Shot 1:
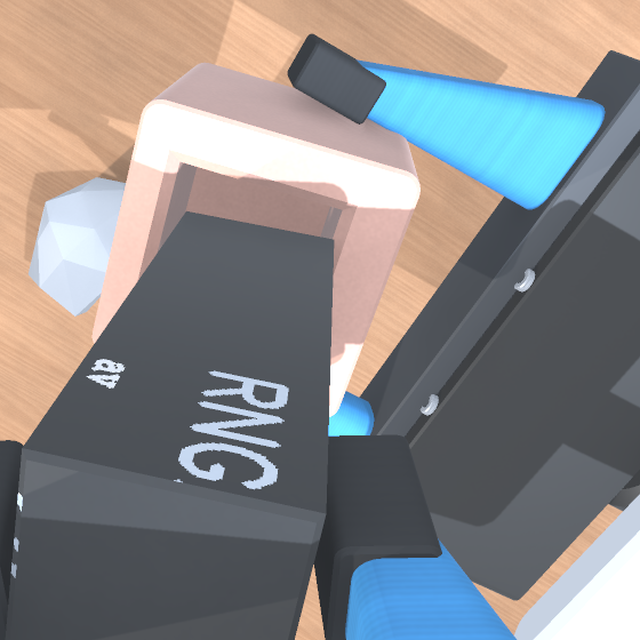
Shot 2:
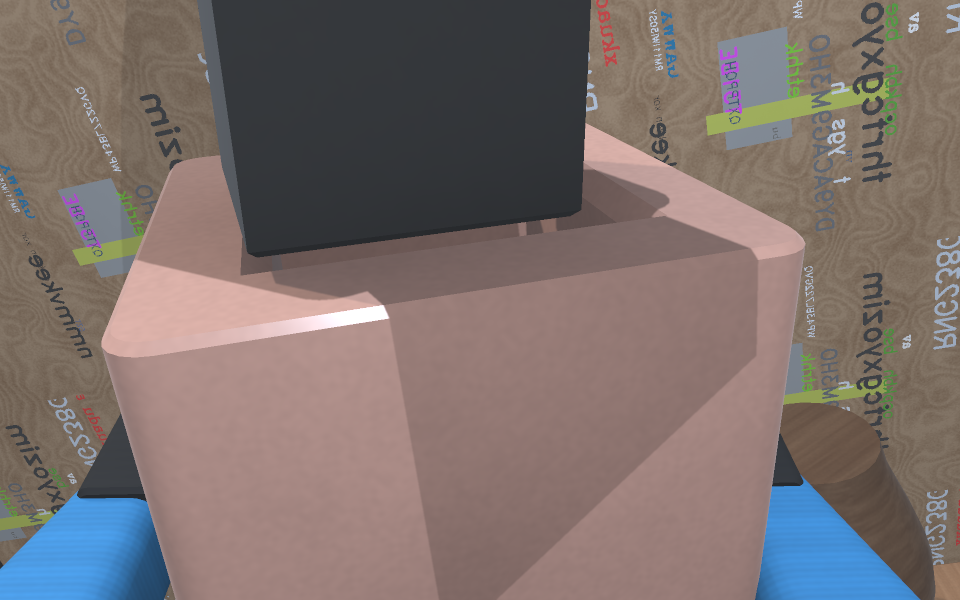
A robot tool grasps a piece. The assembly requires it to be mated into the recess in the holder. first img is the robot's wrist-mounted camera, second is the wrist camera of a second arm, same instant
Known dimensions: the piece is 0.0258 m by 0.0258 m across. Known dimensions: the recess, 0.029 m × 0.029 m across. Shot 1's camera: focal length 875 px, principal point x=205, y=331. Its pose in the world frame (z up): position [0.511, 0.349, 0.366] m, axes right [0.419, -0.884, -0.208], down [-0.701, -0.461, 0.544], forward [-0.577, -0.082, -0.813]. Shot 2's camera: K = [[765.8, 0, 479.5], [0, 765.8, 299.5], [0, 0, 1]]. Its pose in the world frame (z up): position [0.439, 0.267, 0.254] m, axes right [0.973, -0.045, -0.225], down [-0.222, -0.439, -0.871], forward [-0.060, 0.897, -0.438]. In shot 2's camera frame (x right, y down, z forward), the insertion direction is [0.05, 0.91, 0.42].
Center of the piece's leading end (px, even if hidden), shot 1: x=247, y=293
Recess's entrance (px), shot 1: x=237, y=265
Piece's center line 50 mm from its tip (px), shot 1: x=207, y=422
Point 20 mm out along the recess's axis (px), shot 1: x=222, y=308
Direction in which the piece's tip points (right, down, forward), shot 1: [0.14, -0.36, 0.92]
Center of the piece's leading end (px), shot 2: x=383, y=193
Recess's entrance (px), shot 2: x=424, y=185
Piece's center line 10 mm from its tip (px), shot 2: x=376, y=77
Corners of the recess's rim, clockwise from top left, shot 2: x=265, y=166, x=524, y=137, x=633, y=211, x=268, y=261
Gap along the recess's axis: 1 mm
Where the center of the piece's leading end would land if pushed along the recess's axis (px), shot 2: x=384, y=200
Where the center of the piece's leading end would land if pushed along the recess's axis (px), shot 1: x=247, y=292
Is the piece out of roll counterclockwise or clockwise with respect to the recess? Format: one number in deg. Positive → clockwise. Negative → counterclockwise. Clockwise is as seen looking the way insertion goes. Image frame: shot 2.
-6
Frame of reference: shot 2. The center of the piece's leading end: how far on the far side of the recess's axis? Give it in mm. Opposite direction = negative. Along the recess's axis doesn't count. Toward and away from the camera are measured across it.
-4
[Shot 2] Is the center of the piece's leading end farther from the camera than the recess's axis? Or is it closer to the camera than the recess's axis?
Closer
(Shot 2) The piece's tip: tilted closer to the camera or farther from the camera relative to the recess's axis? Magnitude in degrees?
Closer, 1 degree
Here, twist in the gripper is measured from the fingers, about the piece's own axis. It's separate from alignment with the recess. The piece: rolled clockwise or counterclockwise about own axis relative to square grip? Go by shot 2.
Clockwise
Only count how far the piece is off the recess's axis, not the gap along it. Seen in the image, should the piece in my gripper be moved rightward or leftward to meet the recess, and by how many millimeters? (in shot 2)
Rightward, 4 mm
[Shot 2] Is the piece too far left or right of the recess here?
left
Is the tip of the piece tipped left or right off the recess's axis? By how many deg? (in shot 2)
Left, 2 degrees
